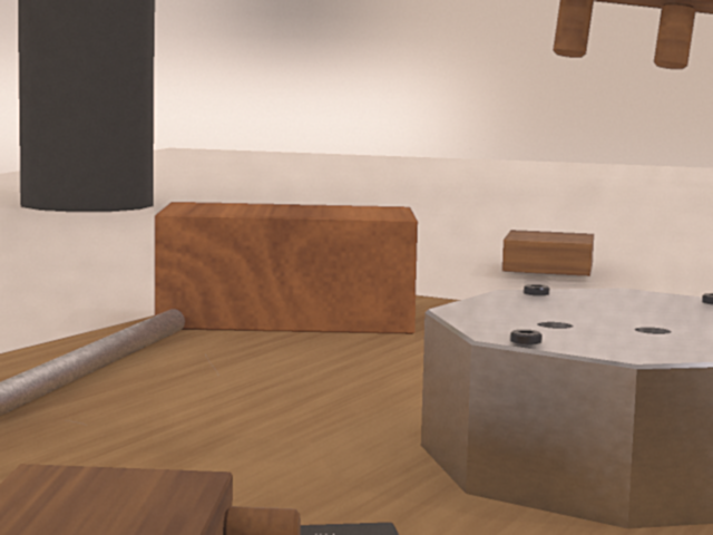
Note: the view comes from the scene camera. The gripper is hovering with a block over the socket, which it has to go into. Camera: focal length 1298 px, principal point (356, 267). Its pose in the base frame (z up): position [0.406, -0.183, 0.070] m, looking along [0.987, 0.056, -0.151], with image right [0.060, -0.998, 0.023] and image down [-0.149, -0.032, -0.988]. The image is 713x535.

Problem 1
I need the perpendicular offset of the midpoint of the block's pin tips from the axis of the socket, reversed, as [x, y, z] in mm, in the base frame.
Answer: [2.4, -0.1, 0.0]

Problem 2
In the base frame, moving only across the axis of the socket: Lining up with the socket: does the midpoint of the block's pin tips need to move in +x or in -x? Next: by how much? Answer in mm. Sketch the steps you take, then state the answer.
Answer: Move right ≈ -0.2 mm, along [-0.14, -0.99, 0.00]
Move away from the camera ≈ 2.4 mm, along [0.99, -0.14, 0.00]
x: -0.2 × -0.14 + 2.4 × 0.99 = 2.4 mm
Answer: +x, 2.4 mm

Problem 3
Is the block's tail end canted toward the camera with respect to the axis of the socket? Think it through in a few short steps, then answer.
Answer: If it were straight, the block would be seen about 91° from end-on
It's seen about 98° from end-on
Its tail end leans 98 - 91 = 7° away from the camera, so its tip points toward the camera
Answer: No

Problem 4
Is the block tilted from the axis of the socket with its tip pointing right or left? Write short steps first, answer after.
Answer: Tip at (619, 61)
10 mm back along its center line: (627, 3)
If it were straight, that would be at (622, 2)
The difference has a component of 5.4 px right
At about 5.92 px/mm, that's 5.4 / 5.92 = 0.9 mm
Its tail end leans asin(0.9 / 10) = 5° that way, so its tip points left
Answer: Left

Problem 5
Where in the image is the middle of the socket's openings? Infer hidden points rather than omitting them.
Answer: (603, 327)

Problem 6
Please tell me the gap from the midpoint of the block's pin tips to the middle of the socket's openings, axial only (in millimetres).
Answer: 47.4 mm

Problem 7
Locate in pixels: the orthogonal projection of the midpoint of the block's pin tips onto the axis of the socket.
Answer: (617, 61)

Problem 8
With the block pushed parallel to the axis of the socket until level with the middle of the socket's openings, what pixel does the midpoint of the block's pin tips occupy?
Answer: (604, 330)
